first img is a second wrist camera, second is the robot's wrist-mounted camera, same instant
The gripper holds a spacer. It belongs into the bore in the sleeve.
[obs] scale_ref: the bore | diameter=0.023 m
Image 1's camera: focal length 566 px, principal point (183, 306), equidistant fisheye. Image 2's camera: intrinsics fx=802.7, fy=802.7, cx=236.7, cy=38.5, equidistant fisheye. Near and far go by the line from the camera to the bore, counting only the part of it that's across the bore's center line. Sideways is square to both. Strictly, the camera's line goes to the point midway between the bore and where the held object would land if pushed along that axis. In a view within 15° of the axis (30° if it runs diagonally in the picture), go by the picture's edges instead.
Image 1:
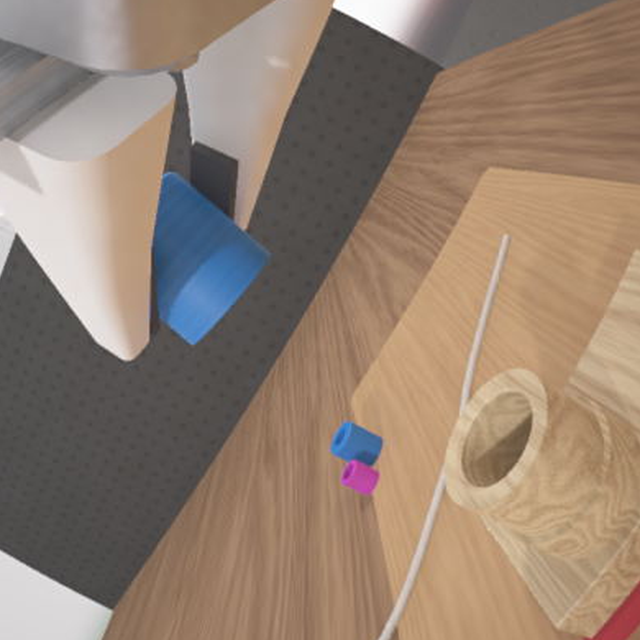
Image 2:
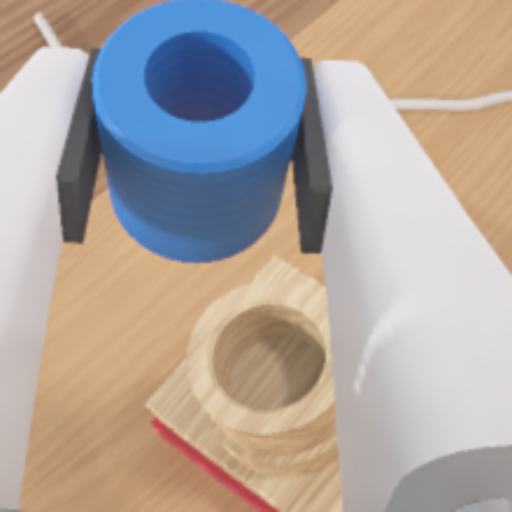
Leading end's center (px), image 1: (231, 299)
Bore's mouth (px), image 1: (492, 437)
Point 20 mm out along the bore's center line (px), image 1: (425, 401)
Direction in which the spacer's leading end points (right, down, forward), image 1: [0.76, 0.65, 0.01]
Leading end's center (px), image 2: (196, 183)
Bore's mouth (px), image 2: (268, 354)
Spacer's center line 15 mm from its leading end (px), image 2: (197, 121)
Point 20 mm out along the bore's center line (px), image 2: (252, 317)
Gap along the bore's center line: 66 mm
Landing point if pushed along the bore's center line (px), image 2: (268, 354)
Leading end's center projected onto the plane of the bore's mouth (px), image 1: (492, 437)
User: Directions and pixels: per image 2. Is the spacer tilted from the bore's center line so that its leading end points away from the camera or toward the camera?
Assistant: Away
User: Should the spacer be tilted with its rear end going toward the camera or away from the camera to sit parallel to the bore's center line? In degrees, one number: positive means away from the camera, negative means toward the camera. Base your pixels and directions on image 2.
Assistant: 8.6
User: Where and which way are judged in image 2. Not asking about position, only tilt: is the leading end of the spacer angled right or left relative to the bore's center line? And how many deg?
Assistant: Left, 11.0 degrees
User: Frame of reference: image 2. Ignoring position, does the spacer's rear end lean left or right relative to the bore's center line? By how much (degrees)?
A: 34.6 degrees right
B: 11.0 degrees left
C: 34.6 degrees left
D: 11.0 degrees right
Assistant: D
